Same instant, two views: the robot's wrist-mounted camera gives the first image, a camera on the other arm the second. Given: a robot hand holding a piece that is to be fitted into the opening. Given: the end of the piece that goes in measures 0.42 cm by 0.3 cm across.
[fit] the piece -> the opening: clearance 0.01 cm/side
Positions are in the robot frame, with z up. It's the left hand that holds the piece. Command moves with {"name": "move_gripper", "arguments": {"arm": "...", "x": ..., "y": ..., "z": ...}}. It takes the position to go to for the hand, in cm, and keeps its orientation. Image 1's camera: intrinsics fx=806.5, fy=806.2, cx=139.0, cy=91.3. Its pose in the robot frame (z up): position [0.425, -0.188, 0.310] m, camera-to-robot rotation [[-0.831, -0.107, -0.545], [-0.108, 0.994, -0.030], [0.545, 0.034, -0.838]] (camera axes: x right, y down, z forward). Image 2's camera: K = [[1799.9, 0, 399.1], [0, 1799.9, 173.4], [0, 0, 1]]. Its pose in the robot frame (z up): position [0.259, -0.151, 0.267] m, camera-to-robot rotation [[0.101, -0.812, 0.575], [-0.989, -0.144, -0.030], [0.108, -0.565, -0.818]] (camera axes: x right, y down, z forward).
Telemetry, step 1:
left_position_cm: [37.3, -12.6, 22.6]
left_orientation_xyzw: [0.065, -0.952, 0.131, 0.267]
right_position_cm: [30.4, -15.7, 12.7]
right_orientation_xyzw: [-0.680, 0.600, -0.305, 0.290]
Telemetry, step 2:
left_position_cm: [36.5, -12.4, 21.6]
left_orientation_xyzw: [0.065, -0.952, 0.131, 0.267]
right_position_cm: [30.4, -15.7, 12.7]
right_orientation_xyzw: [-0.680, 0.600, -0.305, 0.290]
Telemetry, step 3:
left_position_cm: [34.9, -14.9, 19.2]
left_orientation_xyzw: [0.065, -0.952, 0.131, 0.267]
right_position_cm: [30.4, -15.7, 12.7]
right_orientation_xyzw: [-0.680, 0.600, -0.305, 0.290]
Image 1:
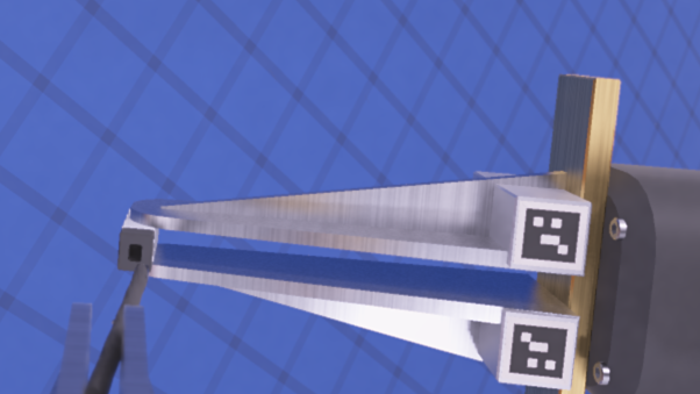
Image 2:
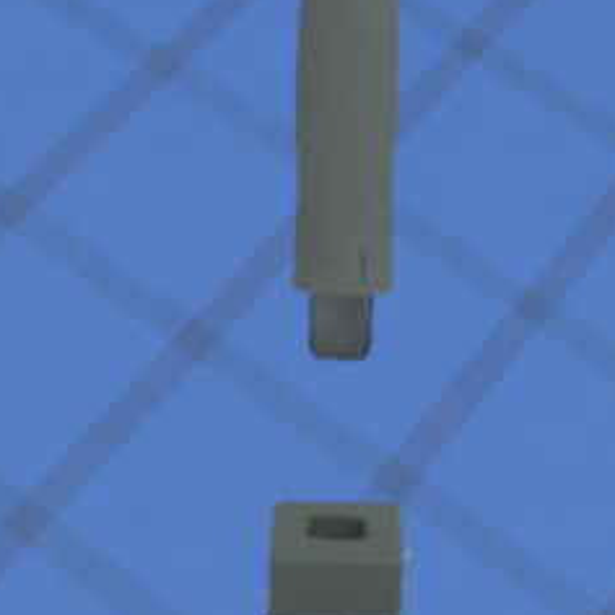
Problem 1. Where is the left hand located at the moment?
[34.9, -14.9, 19.2]
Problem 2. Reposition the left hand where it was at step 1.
{"name": "move_gripper", "arguments": {"arm": "left", "x": 37.3, "y": -12.6, "z": 22.6}}
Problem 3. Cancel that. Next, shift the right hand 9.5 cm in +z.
{"name": "move_gripper", "arguments": {"arm": "right", "x": 30.4, "y": -15.7, "z": 22.2}}
